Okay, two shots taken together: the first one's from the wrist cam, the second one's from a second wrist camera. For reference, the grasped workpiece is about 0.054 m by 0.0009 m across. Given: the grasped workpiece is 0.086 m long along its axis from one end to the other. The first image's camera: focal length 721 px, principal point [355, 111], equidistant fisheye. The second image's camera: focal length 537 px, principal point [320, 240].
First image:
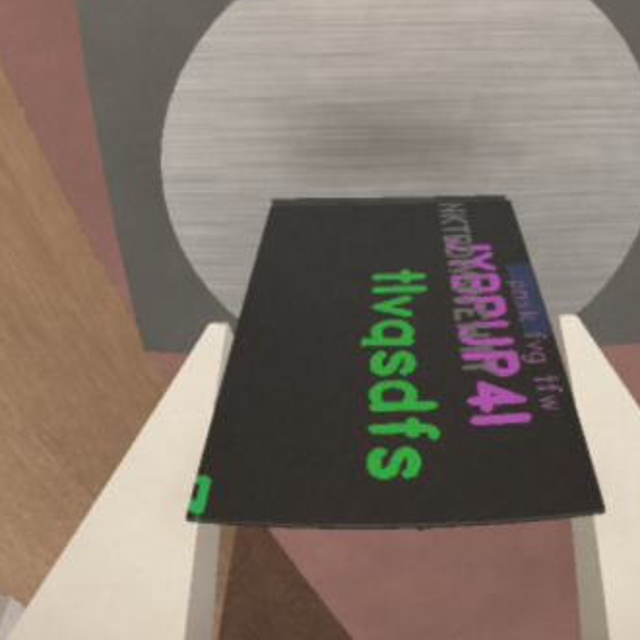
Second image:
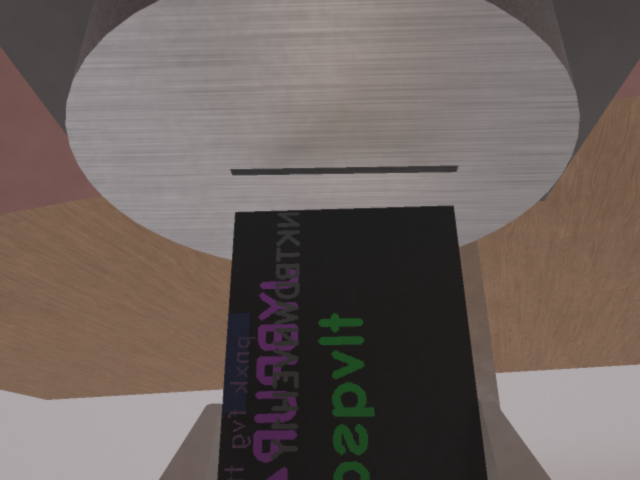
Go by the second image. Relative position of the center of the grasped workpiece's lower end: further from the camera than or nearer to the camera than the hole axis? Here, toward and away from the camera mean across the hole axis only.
Further
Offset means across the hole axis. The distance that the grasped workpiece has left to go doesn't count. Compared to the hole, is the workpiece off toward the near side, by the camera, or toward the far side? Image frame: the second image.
Toward the far side, 4 mm.
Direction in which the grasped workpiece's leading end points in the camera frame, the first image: [0.03, -0.36, 0.93]
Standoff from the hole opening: 0.8 cm
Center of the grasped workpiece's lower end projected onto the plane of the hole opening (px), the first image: [389, 186]
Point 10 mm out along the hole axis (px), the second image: [344, 205]
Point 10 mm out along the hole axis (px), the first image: [390, 224]
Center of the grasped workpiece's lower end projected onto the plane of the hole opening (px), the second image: [342, 179]
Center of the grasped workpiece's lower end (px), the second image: [343, 209]
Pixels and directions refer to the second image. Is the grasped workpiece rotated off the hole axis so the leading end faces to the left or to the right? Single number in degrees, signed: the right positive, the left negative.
-1
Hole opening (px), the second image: [343, 170]
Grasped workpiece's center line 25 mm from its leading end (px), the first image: [391, 267]
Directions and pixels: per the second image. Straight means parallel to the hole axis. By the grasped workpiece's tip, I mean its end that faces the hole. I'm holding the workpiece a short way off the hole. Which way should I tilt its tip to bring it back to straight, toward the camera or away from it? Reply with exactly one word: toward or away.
away
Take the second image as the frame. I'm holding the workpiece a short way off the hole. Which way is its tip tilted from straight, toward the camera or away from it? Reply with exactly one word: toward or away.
toward
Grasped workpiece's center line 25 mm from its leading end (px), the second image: [346, 306]
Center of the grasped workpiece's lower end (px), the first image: [390, 205]
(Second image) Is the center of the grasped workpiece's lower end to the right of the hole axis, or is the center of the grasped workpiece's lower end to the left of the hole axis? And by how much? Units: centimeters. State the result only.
0.0 cm
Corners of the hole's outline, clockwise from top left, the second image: [230, 169], [458, 165], [456, 172], [232, 175]
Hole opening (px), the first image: [389, 202]
